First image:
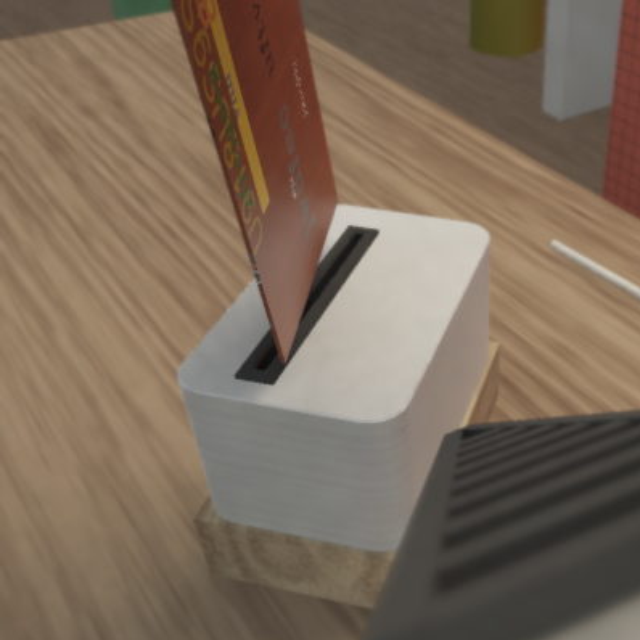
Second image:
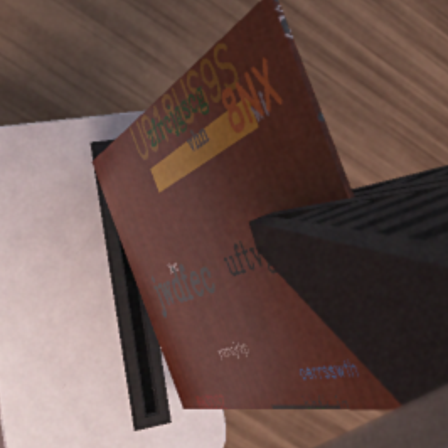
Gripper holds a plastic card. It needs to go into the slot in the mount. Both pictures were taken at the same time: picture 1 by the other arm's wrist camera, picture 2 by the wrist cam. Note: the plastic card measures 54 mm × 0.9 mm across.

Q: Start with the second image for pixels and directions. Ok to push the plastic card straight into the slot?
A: No. Tilt the plastic card's rear end 8 degrees toward the bottom of the picture, pivoting on its tip. Roll it 10 degrees clockwise, as seen from its rear end. Then slide it straight in.
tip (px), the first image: (312, 275)
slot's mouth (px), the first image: (315, 292)
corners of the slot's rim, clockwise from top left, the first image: (354, 231), (363, 232), (265, 368), (254, 366)
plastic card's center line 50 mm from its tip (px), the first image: (259, 56)
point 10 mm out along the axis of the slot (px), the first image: (309, 253)
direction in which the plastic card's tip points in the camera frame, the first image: [0.02, 0.68, 0.74]
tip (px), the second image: (138, 283)
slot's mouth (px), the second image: (132, 283)
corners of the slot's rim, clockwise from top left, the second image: (107, 154), (117, 153), (157, 411), (147, 413)
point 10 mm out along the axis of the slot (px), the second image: (147, 284)
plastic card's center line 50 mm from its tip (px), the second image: (234, 244)
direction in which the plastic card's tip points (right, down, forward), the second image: [-0.33, 0.18, 0.93]
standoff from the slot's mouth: 4.6 mm
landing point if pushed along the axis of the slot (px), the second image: (132, 283)
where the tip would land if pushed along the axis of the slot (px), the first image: (315, 292)
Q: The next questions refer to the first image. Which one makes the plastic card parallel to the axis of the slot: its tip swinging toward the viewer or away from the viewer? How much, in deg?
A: toward, 7 degrees
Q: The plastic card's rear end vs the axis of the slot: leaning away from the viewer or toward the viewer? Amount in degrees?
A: toward, 7 degrees
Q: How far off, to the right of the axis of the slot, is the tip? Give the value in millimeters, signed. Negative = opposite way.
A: 0.0
